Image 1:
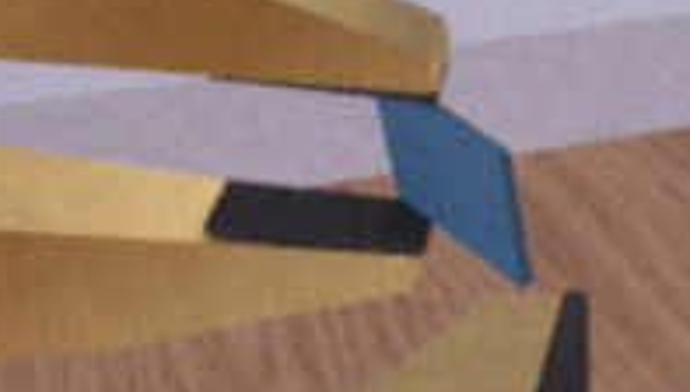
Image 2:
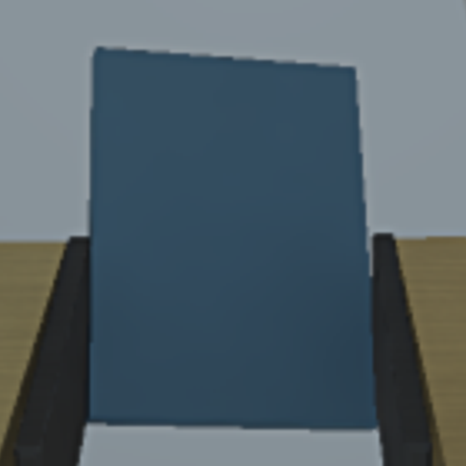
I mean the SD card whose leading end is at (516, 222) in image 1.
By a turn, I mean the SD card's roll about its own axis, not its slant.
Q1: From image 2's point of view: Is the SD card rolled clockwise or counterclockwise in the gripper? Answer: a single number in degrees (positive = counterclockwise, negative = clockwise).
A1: -15

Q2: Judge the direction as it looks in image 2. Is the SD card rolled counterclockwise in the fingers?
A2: No

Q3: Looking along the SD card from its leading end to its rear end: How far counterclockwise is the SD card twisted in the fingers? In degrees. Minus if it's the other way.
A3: 15

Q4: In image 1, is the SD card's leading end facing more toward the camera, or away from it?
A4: Toward

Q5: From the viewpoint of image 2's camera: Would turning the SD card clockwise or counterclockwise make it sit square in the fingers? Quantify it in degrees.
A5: 15° counterclockwise
